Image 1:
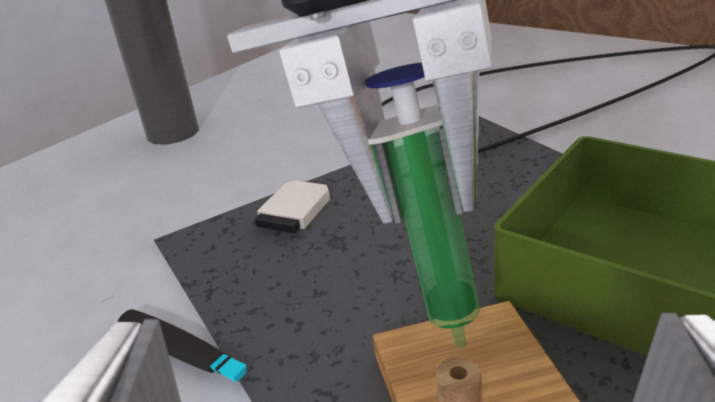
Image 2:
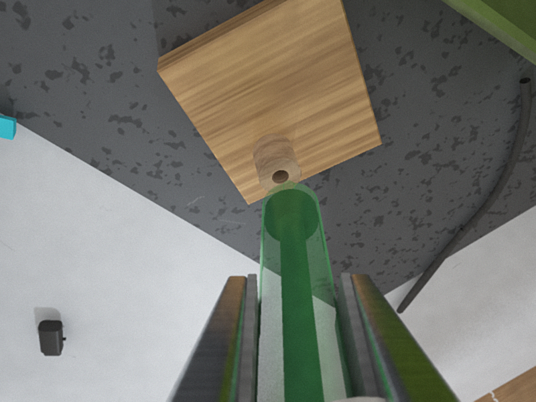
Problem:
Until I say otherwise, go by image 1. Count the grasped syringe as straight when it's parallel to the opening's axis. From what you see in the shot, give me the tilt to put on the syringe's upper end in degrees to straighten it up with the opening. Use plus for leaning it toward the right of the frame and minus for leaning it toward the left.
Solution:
9.3°

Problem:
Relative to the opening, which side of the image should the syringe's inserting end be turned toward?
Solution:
Left

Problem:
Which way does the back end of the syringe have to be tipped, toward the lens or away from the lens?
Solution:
Toward the lens

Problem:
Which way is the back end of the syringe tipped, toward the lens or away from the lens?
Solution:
Away from the lens

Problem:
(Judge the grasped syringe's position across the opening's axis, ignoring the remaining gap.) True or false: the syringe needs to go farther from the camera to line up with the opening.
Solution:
False

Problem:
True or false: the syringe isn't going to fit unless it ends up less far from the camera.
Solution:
True

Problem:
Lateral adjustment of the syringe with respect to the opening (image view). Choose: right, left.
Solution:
Left
